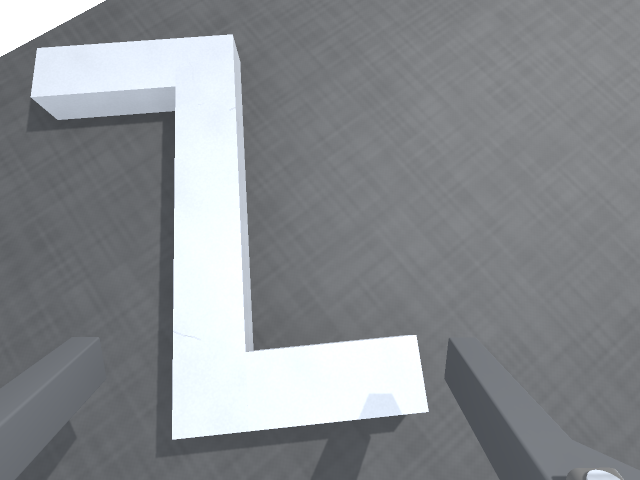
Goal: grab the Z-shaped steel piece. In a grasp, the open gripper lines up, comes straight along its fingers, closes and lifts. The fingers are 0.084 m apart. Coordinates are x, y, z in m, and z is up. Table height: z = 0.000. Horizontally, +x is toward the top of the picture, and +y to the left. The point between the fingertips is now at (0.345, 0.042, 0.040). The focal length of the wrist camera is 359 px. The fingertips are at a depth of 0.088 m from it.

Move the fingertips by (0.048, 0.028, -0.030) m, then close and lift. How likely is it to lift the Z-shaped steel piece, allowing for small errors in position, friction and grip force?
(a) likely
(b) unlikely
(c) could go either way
a
